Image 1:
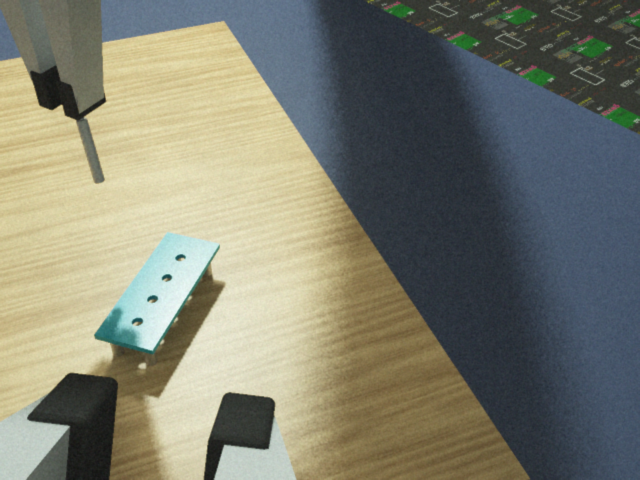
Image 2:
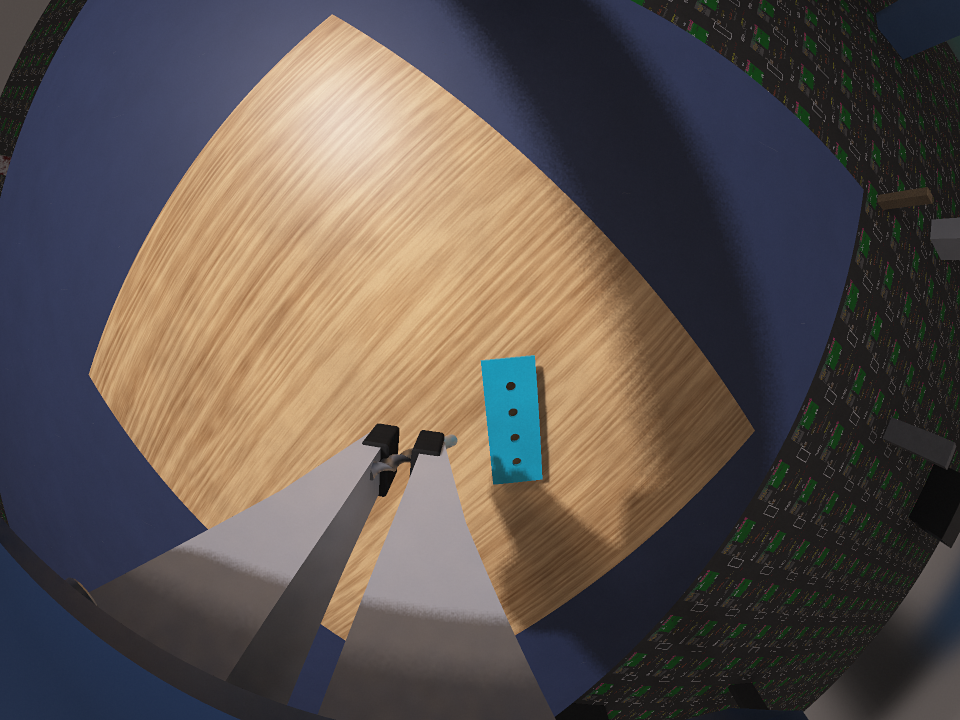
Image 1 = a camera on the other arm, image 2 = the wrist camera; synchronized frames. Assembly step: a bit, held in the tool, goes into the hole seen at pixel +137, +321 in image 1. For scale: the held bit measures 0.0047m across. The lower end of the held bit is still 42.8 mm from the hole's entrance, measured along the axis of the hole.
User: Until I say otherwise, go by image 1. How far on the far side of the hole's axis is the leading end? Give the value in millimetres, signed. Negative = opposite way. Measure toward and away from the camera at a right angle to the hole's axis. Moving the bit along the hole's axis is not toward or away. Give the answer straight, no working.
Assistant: +42

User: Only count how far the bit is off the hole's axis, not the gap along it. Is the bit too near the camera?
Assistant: No

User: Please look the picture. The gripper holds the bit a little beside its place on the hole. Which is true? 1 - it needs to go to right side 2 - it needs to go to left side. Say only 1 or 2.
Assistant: 1

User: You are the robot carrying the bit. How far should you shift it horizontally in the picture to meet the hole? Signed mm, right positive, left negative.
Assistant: +2 mm

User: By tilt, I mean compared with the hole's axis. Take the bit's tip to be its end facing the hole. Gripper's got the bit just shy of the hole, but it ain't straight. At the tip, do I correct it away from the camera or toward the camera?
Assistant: Away

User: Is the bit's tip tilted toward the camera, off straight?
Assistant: Yes.

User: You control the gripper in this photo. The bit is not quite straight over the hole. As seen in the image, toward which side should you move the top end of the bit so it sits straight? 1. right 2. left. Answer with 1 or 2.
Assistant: 1
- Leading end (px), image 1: (99, 182)
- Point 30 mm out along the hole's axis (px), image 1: (125, 269)
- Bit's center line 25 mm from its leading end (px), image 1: (82, 124)
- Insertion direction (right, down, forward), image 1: [0.00, 0.75, 0.67]
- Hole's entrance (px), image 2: (517, 462)
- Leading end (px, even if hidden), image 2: (452, 440)
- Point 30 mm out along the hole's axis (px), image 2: (522, 489)
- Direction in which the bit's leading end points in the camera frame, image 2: [0.28, 0.06, 0.96]
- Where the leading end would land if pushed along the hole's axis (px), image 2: (458, 408)
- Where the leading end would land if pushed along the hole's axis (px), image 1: (117, 257)

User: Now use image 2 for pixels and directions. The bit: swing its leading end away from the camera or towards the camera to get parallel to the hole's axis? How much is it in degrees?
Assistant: Towards, 14.0 degrees
